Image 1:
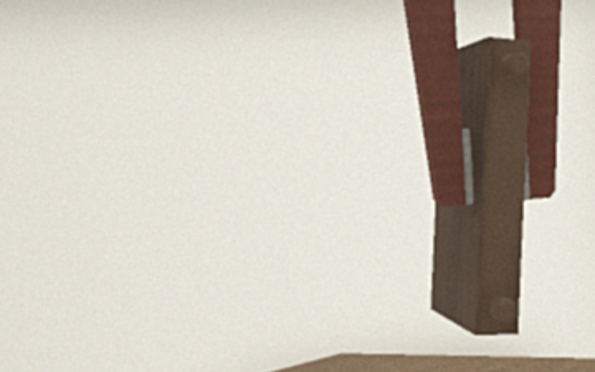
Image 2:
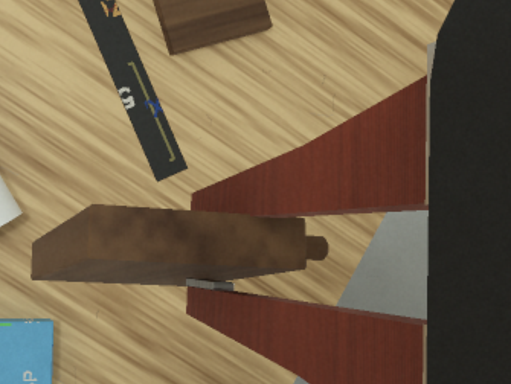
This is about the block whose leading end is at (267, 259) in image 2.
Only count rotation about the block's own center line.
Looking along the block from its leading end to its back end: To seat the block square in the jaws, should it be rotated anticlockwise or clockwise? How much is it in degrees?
Anticlockwise, 6.0 degrees

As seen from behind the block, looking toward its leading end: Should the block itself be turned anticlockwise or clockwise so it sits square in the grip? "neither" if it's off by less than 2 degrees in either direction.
Clockwise

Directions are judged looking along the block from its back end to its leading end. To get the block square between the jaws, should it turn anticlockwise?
No

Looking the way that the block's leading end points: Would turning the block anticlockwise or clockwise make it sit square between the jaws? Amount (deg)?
Clockwise, 6.0 degrees
